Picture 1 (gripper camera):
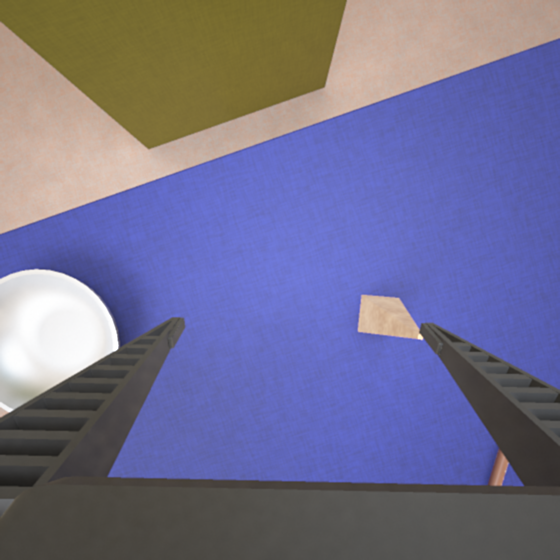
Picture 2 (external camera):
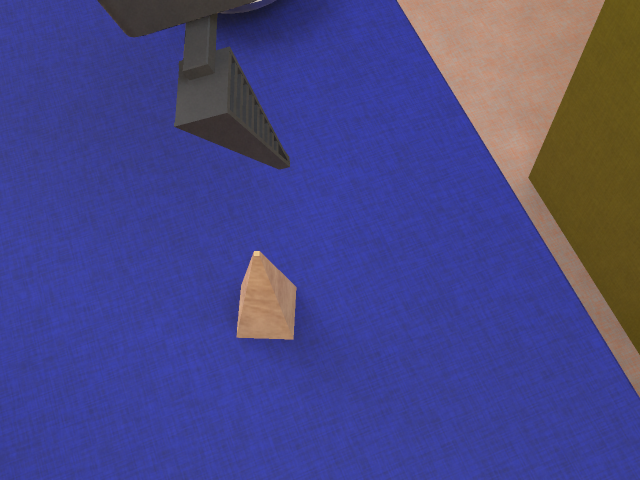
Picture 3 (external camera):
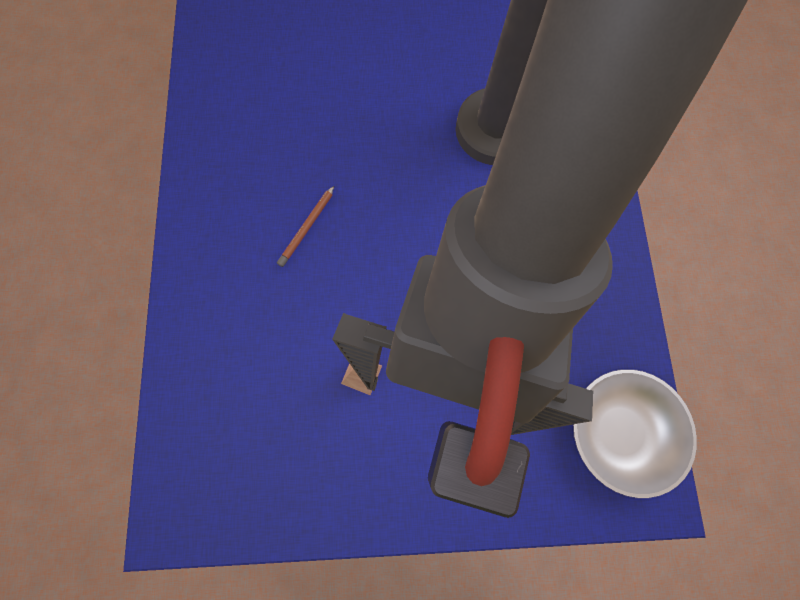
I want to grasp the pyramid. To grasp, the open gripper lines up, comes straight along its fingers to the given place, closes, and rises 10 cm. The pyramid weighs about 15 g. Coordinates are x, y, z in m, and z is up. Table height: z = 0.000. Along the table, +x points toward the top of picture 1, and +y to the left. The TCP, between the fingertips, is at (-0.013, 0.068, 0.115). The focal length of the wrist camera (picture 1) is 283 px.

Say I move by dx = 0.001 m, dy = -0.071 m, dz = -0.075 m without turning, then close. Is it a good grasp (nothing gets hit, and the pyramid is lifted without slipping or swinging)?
No

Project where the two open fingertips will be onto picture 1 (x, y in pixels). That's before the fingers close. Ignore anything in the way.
(325, 297) and (469, 300)

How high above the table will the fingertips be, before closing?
0.039 m

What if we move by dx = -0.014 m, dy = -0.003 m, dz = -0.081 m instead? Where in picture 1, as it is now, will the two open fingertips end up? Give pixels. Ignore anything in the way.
(228, 317) and (367, 320)

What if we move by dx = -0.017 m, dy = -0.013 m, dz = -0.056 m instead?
(236, 331) and (394, 334)

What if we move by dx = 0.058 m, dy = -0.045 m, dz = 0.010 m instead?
(293, 175) and (556, 181)

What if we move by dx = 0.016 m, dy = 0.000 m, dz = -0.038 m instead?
(207, 279) and (386, 283)

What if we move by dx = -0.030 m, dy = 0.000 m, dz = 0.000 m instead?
(186, 390) and (417, 395)

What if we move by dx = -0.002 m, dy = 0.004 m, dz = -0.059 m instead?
(210, 306) and (367, 309)

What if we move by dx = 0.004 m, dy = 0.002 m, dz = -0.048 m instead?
(209, 298) and (376, 301)

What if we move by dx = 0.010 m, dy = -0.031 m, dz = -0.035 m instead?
(262, 290) and (444, 294)
